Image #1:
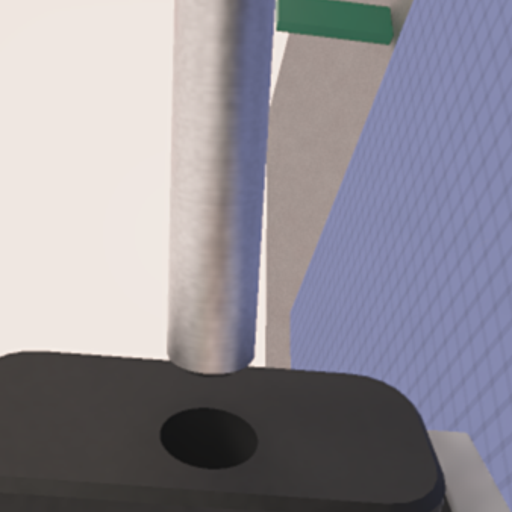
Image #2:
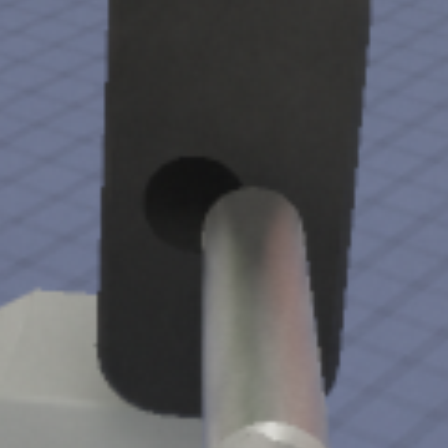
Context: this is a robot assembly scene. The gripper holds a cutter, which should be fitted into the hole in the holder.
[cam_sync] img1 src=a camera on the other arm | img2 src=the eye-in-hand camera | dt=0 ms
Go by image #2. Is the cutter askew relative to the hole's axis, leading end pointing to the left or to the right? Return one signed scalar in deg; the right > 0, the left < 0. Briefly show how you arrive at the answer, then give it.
Leading end at [252, 230]
30 mm back along its center line: [263, 385]
If it were straight, that would be at [226, 401]
The difference has a component of 32.8 px to the right
At about 13.98 px/mm, that's 32.8 / 13.98 = 2.3 mm
Its tail end leans asin(2.3 / 30) = 4° that way, so its leading end points to the left
Final answer: -4
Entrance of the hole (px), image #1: [208, 436]
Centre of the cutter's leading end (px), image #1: [210, 360]
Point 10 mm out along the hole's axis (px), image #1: [218, 344]
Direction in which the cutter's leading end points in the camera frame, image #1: [-0.03, 0.95, 0.32]
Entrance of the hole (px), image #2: [195, 205]
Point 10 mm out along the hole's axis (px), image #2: [184, 252]
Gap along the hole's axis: 5.0 mm
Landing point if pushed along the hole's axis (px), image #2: [256, 207]
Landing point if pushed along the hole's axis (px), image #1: [206, 403]
